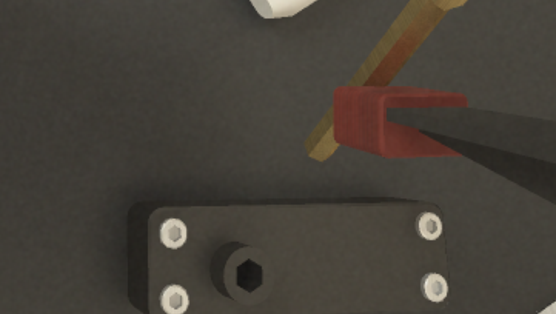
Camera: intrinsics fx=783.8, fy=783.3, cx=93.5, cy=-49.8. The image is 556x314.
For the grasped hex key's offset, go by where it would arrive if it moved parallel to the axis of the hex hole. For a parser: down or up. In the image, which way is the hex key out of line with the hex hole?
up
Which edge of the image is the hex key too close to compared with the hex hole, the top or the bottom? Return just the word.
top
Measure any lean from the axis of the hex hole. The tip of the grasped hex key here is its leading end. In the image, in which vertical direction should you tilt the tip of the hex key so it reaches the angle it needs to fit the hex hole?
Up
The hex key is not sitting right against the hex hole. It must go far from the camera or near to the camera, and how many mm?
Near to the camera, by 12 mm.
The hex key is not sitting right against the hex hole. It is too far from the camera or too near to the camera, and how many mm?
Too far from the camera, by 12 mm.
